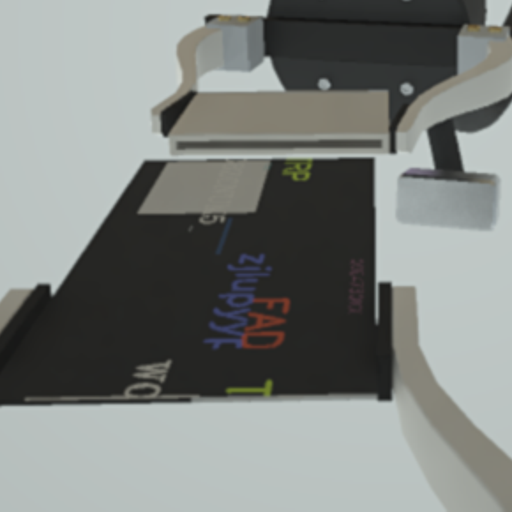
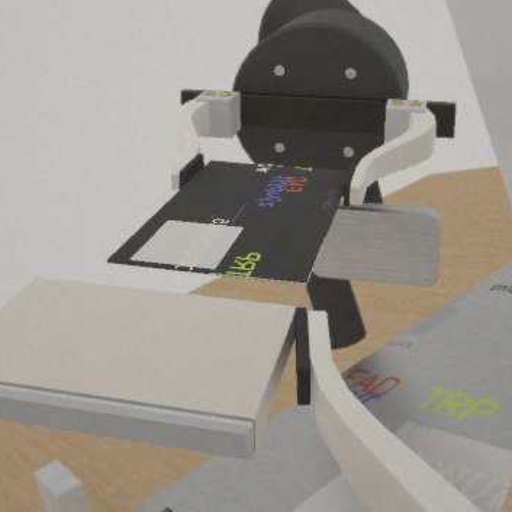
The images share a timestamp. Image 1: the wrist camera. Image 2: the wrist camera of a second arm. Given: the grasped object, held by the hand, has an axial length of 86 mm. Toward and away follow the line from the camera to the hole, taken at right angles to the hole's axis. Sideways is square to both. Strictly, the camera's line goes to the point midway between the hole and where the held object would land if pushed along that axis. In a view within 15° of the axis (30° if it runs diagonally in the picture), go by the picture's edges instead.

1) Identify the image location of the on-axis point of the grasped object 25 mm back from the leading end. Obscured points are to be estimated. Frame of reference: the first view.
(244, 206)
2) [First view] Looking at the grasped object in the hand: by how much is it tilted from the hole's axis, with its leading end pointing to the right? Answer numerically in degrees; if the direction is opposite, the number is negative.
-1
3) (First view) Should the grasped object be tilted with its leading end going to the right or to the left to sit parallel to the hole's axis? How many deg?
1° right
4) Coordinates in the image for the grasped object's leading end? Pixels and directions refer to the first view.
(260, 160)
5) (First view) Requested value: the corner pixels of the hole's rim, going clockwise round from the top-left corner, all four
(175, 141), (381, 139), (382, 148), (176, 149)
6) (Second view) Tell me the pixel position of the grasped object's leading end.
(203, 272)
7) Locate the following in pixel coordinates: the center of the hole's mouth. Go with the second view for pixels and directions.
(162, 303)
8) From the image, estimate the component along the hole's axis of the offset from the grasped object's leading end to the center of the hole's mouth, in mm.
29
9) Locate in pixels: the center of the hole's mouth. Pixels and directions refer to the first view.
(278, 144)
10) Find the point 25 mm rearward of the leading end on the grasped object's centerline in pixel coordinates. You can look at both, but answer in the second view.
(231, 233)
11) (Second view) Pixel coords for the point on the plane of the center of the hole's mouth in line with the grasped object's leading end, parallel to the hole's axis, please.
(161, 333)
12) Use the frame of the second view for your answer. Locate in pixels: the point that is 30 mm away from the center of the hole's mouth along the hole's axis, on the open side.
(206, 244)
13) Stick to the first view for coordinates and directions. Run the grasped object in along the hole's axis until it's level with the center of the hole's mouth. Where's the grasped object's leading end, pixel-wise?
(275, 118)
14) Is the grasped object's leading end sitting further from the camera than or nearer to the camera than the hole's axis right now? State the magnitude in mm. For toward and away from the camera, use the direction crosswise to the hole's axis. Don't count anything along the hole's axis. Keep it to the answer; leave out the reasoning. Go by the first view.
7 mm nearer
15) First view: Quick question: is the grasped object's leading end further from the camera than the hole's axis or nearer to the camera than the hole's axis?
nearer
